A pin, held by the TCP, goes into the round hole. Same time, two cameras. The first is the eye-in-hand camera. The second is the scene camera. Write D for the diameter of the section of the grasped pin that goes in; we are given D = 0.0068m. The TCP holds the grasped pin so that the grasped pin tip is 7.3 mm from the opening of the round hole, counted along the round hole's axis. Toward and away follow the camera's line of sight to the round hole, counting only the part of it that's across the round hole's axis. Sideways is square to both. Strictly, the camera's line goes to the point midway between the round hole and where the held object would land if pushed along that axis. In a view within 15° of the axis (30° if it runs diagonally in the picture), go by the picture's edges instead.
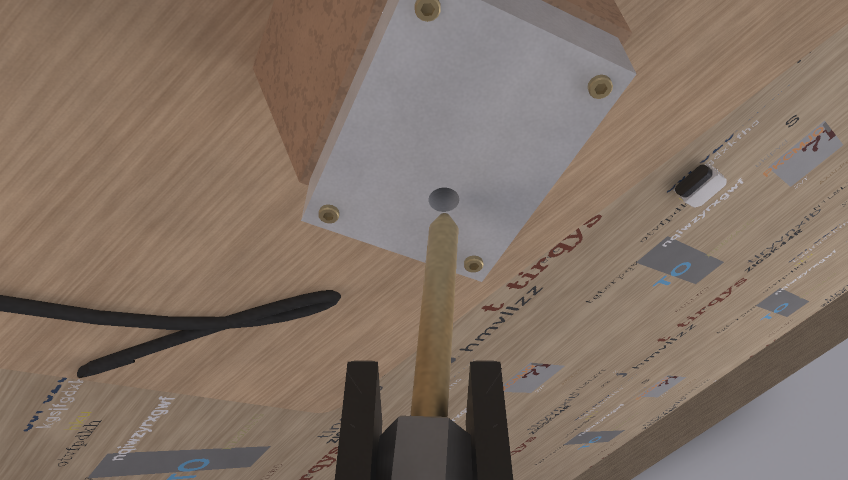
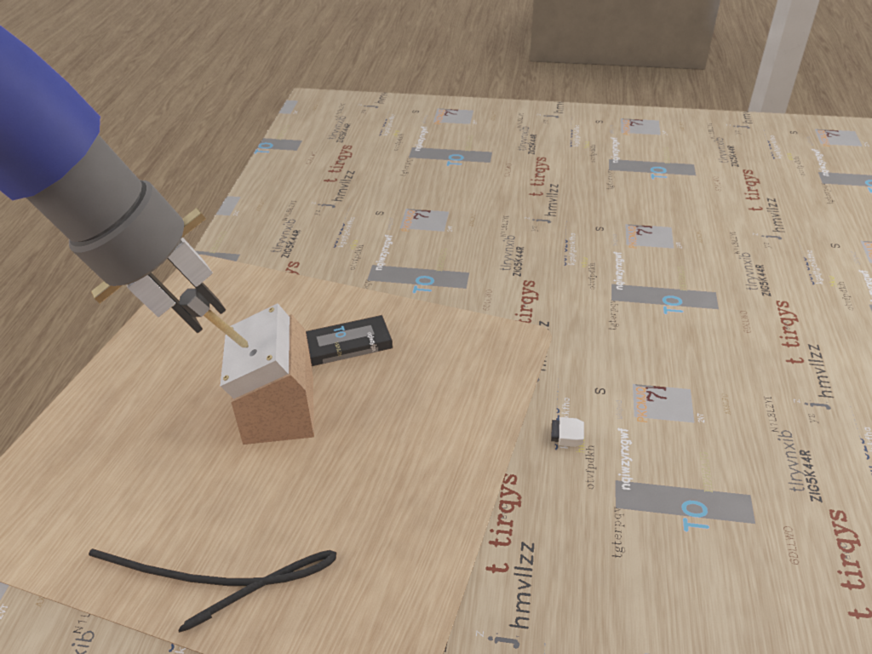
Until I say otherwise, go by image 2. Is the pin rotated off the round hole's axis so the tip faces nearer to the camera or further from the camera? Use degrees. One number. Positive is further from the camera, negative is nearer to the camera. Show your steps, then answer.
Tip at [247, 346]
50 mm back along its center line: [206, 312]
If it were straight, that would be at [207, 305]
The difference has a component of 3.3 px nearer to the camera
At about 0.66 px/mm, that's 3.3 / 0.66 = 5.0 mm
Its tail end leans asin(5.0 / 50) = 6° that way, so its tip points further from the camera
So: 6
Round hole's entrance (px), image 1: [443, 199]
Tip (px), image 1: [444, 216]
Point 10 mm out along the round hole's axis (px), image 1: [444, 226]
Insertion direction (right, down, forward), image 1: [0.00, -0.66, 0.75]
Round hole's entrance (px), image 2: [253, 352]
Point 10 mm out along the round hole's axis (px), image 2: [245, 344]
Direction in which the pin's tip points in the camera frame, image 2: [0.44, 0.52, 0.73]
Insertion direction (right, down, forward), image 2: [0.44, 0.63, 0.64]
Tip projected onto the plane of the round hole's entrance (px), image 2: [252, 352]
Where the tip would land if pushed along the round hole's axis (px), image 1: [444, 197]
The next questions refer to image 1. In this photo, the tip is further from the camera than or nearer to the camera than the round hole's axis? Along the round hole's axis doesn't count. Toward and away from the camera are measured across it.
Nearer
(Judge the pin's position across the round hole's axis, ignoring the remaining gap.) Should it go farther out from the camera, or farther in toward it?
Farther out from the camera, 0.8 mm.
